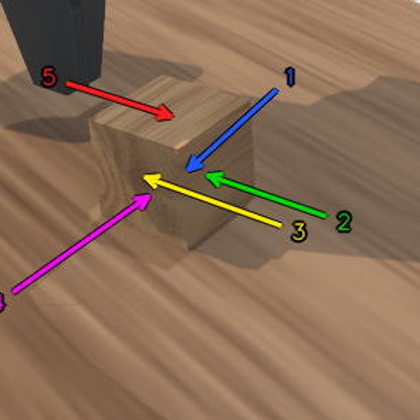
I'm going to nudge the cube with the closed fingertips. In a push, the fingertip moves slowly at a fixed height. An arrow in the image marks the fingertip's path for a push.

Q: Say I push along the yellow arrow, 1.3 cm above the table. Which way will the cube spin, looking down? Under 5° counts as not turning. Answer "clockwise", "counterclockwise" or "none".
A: clockwise
